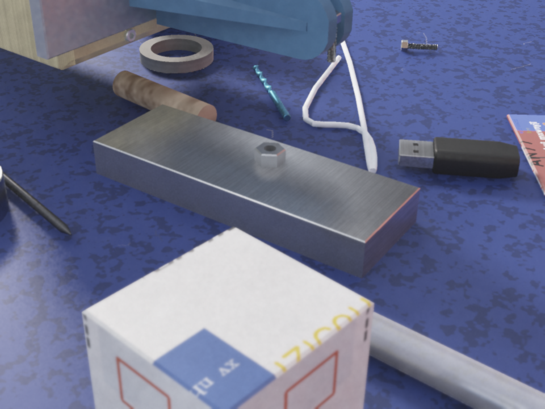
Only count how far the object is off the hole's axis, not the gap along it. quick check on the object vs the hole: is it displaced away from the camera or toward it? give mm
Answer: away from the camera, 23.8 mm
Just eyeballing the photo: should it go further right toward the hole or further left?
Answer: It should go further left.
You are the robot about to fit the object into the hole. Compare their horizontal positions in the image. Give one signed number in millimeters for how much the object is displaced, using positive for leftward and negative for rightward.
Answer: -18.9 mm
